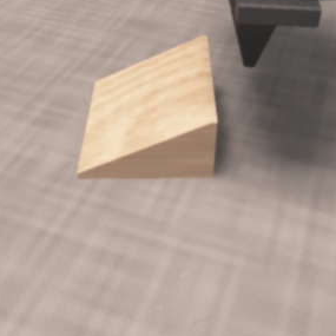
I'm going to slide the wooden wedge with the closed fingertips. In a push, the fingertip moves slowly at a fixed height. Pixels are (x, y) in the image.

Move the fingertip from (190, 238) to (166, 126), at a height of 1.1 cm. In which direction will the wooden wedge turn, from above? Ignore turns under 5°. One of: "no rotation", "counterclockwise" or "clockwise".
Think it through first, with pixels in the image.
In the image, it goes mostly up.
The center of mass is at (164, 110).
The push's line passes through the center of mass.
Pushing up, through the center of mass, slides it with almost no turn.
Answer: no rotation
